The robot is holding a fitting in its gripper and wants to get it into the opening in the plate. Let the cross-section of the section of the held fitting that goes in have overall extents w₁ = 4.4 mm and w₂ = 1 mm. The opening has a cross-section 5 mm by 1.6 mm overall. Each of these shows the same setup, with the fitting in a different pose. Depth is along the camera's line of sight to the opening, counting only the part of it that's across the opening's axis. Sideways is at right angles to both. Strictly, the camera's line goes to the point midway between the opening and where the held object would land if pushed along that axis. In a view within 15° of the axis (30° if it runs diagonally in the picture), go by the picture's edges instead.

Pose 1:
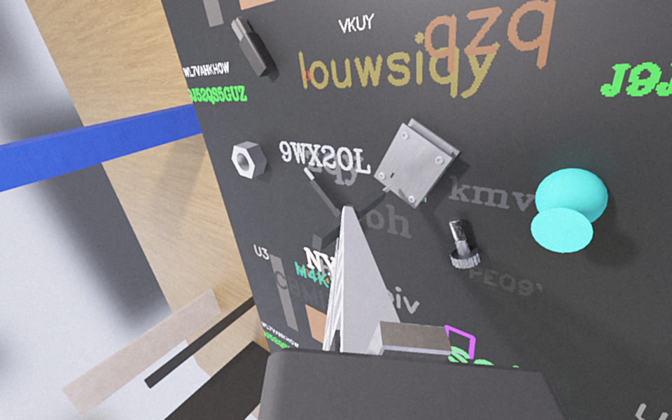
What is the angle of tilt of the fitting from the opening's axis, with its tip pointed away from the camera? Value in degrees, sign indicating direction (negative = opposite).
2

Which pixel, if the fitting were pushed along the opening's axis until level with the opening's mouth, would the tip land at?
[394, 183]

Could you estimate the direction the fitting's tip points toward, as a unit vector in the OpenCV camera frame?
[0.59, -0.41, 0.69]

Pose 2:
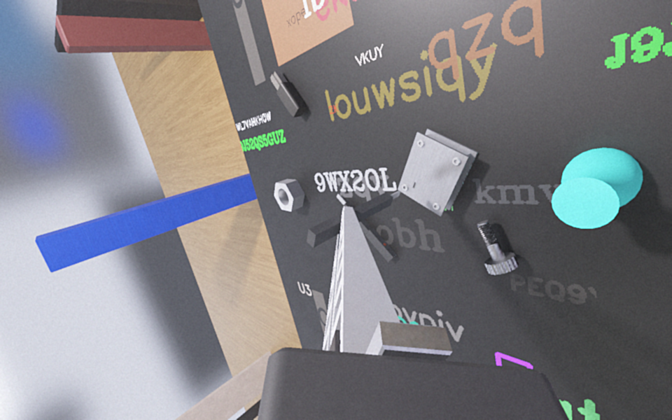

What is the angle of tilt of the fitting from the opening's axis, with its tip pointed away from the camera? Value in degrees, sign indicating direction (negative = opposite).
0

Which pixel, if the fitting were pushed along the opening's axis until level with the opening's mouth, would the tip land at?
[414, 185]

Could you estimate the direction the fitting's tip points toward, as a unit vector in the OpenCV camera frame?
[0.70, -0.33, 0.63]
